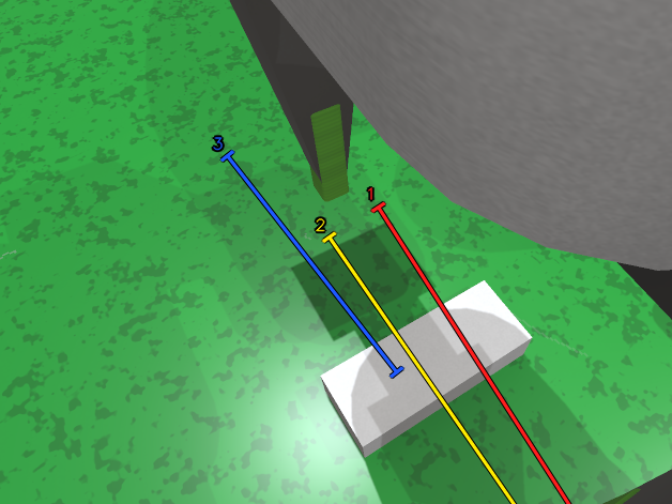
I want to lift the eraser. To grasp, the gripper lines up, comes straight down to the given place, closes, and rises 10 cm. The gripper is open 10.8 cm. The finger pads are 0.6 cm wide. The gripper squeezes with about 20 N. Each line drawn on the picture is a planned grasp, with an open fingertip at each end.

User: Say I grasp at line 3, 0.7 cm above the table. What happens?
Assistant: A finger hits the eraser on the way in.
